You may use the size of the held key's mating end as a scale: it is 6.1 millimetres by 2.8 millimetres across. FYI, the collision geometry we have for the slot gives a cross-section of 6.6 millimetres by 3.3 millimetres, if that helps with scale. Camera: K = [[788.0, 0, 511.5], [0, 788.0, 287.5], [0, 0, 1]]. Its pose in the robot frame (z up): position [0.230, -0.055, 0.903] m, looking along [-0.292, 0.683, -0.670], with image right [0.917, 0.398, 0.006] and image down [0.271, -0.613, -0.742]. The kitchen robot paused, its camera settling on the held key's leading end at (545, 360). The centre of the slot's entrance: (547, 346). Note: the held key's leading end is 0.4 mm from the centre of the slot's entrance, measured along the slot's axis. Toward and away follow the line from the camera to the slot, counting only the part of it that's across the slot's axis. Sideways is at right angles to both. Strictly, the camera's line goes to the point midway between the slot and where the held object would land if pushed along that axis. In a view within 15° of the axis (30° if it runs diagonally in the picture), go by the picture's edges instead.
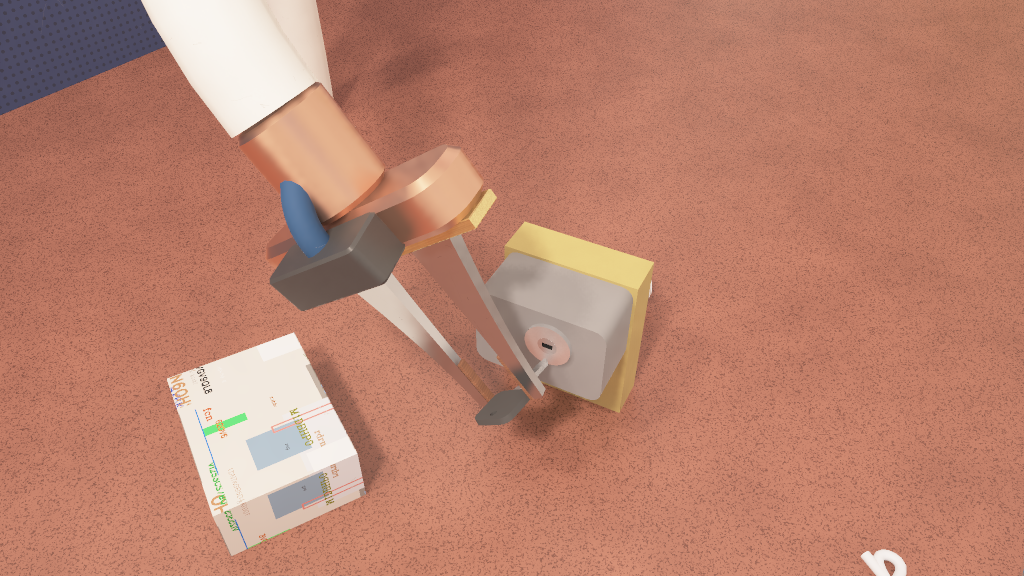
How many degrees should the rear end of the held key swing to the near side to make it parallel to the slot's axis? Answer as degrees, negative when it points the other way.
-1

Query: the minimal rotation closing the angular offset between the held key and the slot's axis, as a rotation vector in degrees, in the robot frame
[3, 0, 6]

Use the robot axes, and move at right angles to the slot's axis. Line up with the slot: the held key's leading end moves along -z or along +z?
+z

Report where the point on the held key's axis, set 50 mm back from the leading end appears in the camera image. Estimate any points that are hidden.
(497, 413)

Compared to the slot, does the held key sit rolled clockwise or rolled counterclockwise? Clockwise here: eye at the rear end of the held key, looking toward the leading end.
Counterclockwise

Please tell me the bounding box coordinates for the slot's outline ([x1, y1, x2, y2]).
[541, 342, 552, 350]

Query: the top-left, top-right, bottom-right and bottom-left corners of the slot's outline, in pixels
(541, 342), (552, 346), (552, 350), (541, 346)

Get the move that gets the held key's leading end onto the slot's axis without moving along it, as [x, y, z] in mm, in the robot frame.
[0.2, 0.0, 11.8]

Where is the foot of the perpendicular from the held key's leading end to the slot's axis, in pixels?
(546, 346)

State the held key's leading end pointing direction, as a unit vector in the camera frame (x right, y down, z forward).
[0.55, -0.51, 0.66]

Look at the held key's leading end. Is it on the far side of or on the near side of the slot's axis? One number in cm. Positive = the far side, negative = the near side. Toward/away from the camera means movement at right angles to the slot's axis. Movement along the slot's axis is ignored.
+1.11

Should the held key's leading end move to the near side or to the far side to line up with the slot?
Near side

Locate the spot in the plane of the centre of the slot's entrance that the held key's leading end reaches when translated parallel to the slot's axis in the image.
(546, 360)

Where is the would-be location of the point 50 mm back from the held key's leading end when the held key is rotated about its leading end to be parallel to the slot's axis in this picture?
(505, 421)

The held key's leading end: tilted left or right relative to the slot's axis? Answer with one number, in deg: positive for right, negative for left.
+7

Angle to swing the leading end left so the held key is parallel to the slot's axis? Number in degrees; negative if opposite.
+7

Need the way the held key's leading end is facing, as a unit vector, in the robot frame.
[0.18, 0.98, -0.06]
